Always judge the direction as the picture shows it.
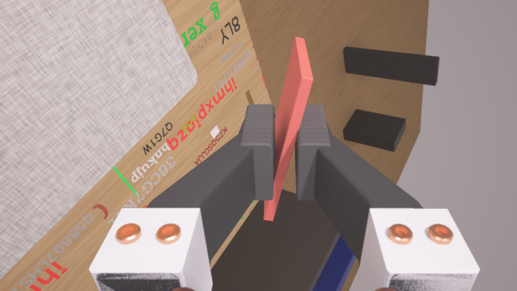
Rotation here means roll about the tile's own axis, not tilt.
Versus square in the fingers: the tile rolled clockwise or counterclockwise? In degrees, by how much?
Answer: Clockwise, 13 degrees
